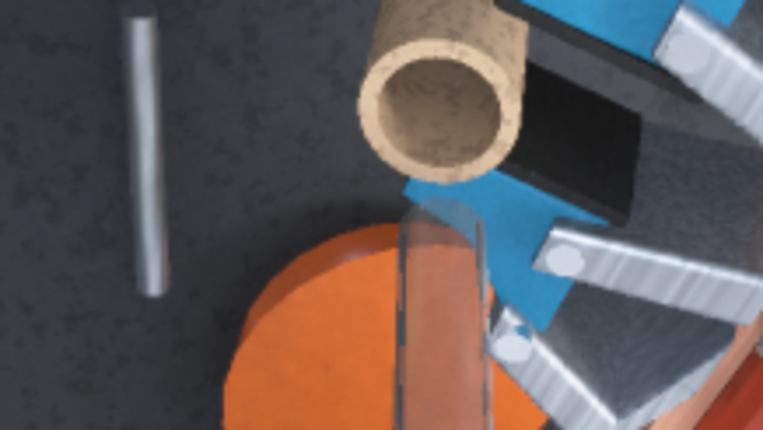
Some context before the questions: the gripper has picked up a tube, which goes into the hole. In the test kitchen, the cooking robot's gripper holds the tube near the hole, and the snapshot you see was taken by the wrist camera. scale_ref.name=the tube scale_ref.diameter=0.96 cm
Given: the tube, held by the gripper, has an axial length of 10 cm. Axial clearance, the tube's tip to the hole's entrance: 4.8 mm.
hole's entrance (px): [439, 113]
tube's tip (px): [442, 234]
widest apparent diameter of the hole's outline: 125 px
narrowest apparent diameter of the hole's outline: 109 px
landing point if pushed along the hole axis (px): [445, 209]
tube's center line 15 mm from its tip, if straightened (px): [429, 321]

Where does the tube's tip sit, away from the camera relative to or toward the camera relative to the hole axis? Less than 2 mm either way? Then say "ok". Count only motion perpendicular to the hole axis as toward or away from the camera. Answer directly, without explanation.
away

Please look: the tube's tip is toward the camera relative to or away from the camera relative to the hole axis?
away

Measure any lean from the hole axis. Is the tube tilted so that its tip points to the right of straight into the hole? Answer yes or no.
no

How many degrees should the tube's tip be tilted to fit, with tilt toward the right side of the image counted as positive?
5°
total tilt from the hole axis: 5°
